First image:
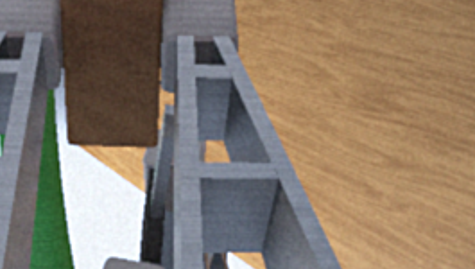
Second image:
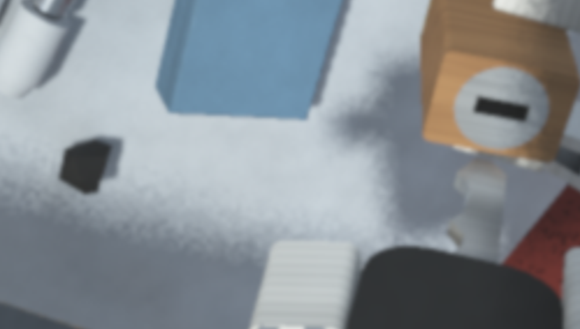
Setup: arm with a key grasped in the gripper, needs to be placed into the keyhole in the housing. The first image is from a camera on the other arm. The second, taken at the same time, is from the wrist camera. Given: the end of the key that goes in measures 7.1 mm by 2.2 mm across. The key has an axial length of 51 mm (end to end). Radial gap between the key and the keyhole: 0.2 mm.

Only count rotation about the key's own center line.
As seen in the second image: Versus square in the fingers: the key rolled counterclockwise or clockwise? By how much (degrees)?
clockwise, 13 degrees

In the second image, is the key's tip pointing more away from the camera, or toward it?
away

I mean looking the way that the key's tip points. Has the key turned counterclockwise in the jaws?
no
